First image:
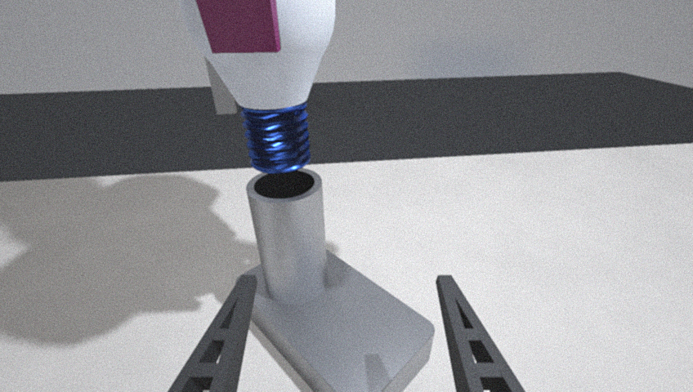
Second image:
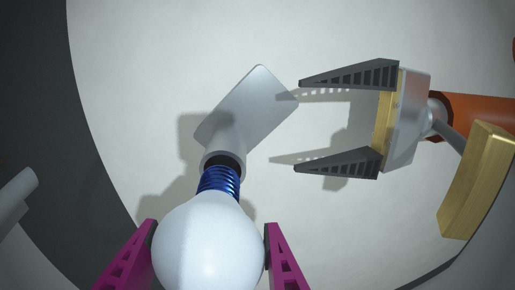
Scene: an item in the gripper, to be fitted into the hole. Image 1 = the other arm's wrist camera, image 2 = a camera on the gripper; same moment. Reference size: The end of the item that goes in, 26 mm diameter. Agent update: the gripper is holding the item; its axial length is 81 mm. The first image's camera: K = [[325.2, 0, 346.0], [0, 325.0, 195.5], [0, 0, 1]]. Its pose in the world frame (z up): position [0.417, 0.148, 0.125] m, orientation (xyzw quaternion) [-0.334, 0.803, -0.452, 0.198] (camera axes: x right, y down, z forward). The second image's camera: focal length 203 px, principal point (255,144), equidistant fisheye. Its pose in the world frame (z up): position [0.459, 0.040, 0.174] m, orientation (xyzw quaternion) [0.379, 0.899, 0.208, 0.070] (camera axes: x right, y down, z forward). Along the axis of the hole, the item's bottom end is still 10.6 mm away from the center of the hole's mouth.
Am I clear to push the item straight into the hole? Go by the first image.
Yes. It's lined up and straight, so push it straight in.

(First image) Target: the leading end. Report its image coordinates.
(281,161)

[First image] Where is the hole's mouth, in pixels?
(284,183)

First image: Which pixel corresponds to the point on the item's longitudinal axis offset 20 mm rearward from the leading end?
(275,115)

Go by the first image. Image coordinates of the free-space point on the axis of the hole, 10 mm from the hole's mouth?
(281,162)

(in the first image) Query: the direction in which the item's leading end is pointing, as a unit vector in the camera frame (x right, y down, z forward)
[0.01, 0.86, 0.52]

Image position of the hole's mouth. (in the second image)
(222,171)

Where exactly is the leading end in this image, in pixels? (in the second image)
(220,180)

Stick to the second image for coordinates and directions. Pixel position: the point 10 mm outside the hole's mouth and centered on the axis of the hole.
(220,179)

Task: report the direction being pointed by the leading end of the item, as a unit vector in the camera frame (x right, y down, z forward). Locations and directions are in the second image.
[-0.03, -0.43, 0.90]

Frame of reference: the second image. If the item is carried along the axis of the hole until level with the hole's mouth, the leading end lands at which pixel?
(222,171)

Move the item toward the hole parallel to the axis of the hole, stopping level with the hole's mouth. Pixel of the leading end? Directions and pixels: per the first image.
(283,183)
